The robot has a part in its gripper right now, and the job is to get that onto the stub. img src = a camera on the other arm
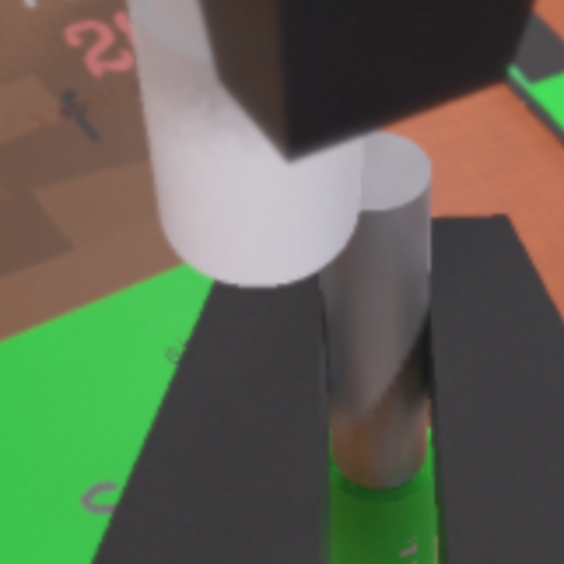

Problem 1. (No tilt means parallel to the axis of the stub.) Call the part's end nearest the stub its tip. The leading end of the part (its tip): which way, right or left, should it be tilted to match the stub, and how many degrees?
Right, 3°

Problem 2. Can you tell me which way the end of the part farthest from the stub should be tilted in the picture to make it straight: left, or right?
Left

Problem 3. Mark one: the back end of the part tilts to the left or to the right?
right

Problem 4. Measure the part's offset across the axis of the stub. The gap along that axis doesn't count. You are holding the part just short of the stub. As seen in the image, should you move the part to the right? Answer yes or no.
Yes

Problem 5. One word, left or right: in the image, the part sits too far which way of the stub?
left

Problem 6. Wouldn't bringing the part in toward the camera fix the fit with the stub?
No

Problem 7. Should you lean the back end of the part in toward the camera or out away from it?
away

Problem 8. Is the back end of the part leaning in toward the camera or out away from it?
toward
